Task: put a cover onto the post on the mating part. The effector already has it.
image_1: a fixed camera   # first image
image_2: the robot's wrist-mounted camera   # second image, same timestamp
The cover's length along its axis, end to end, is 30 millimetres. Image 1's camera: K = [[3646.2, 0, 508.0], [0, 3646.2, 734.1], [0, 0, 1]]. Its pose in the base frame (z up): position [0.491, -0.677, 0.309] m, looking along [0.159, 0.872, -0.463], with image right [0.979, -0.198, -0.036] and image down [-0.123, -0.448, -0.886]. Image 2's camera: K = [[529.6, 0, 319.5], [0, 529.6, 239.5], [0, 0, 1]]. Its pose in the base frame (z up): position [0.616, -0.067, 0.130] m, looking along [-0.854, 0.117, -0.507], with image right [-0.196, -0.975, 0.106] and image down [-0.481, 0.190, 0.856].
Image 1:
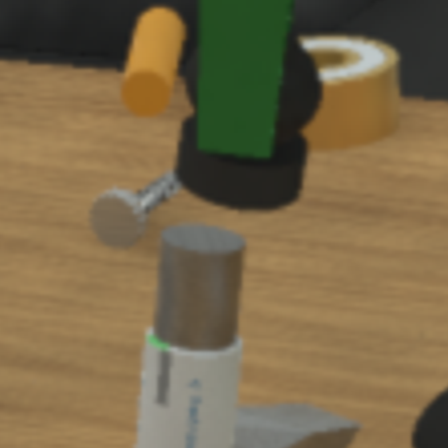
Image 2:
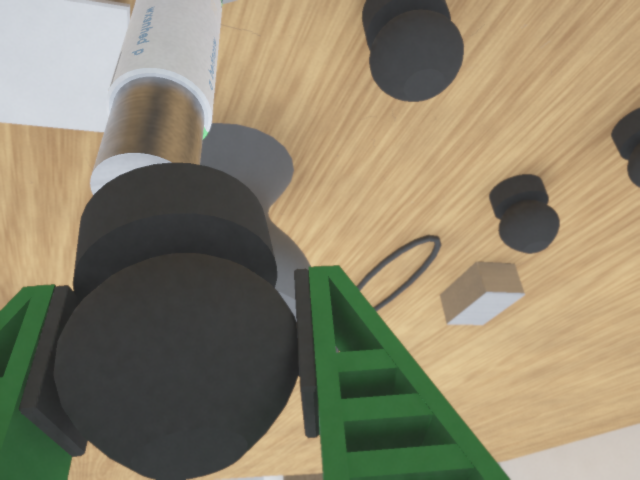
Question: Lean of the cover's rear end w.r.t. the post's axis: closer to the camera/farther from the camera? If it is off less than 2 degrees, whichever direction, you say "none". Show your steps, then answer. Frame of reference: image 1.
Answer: If it were straight, the cover would be seen about 73° from end-on
It's seen about 63° from end-on
Its rear end leans 73 - 63 = 10° closer to the camera, so its leading end points farther from the camera
=> Closer

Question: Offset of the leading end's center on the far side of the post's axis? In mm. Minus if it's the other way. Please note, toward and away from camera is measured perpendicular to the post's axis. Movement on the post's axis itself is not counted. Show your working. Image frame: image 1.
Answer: Image 1: leading end at x=237, y=181, post at x=203, y=238
Image 2: leading end at x=177, y=233, post at x=144, y=191
Let g be the gap along the axis, d the offset away from image 1's camera, and s the offset to the right in image 1
s ≈ 5.3 mm
In image 1 it looks 10.8 mm out along the axis: 0.95 g + 0.32 d = 10.8
In image 2 it looks 5.0 mm across the axis (right is positive): -0.91 d - 0.42 s = 5.0
Solving: g = 14.0 mm, d = -7.9 mm
=> -7.9

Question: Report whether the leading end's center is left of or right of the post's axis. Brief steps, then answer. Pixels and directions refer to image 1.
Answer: Leading end at x=237, y=181, post at x=203, y=238
Gap along the axis ≈ 14.0 mm
Pushed straight on, it lands at x=230, y=254
Its miss has a component of 28.8 px right
Scale that way ≈ 5.42 px/mm
Offset = 28.8 / 5.42 = 5.3 mm
=> Right
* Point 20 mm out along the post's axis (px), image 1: x=212, y=134
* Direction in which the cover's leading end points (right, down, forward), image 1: [-0.19, 0.81, 0.56]
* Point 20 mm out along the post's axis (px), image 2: x=123, y=299
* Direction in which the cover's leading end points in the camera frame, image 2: [-0.23, -0.70, 0.68]
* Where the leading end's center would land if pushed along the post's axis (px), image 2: x=186, y=161

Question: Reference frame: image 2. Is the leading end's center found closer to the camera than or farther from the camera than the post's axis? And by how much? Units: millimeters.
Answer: Closer, 7.9 mm
